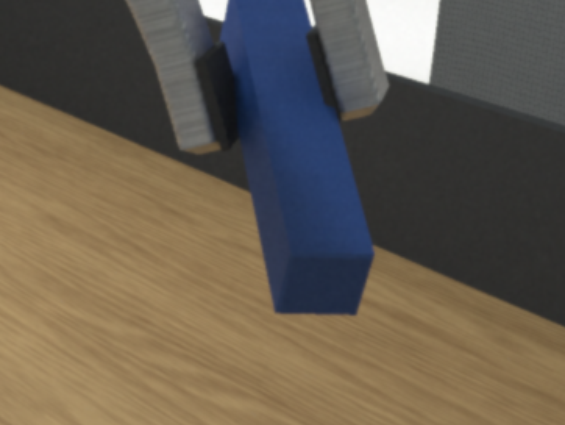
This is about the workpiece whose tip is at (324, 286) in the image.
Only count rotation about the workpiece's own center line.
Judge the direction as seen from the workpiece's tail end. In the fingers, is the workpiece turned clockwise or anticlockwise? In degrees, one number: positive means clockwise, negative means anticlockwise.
-29
